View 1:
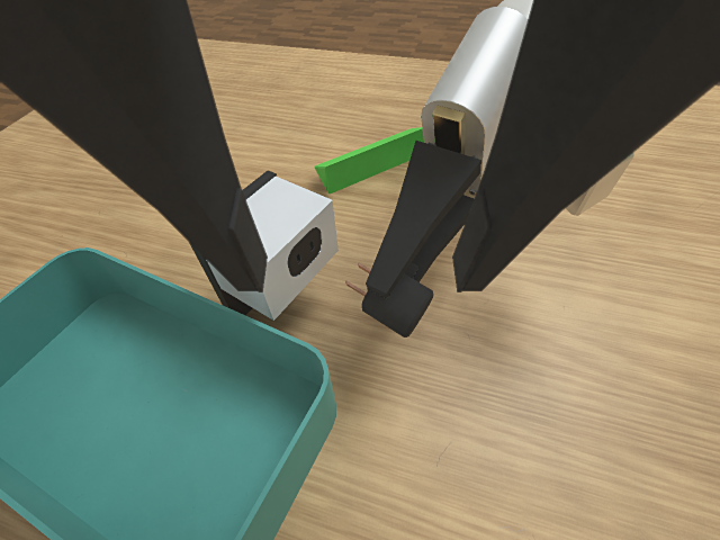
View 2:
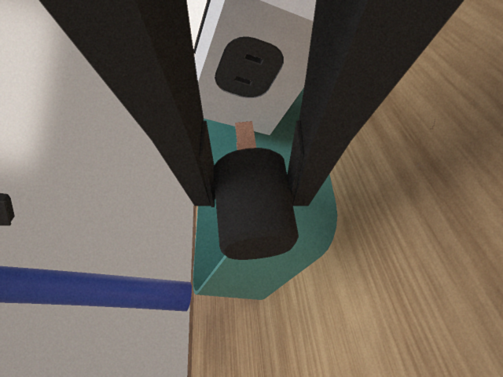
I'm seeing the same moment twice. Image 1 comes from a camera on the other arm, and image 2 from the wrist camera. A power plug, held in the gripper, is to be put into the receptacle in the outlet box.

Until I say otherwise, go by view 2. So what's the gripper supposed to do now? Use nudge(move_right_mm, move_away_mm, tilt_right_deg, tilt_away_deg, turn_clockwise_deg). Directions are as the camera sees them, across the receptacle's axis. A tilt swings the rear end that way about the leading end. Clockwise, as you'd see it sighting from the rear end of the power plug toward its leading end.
nudge(1.2, 0.8, -8, -3, 21)
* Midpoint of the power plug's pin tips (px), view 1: [352, 273]
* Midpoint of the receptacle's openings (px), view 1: [305, 252]
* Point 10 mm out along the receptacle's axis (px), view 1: [318, 258]
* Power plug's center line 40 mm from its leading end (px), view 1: [412, 310]
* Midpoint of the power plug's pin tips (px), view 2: [243, 132]
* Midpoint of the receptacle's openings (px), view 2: [248, 70]
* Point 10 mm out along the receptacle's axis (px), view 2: [247, 87]
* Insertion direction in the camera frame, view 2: [0.01, -0.88, 0.48]
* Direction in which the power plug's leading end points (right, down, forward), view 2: [-0.12, -0.90, 0.42]
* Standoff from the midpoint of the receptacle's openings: 34 mm
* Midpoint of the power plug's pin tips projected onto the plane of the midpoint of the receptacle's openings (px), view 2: [245, 69]
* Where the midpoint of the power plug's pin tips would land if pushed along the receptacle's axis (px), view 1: [305, 250]
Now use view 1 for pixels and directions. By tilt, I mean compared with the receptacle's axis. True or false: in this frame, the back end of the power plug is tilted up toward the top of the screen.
False
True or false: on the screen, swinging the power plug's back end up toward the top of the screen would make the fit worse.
False
